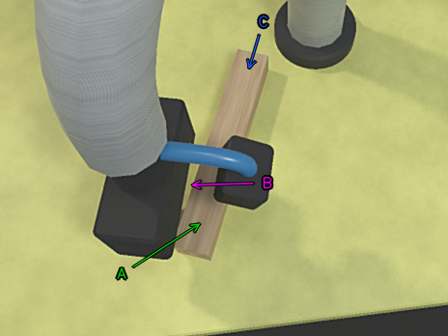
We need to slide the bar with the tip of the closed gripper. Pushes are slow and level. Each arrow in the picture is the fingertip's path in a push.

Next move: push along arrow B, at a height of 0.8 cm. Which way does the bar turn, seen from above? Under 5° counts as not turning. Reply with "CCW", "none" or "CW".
CW
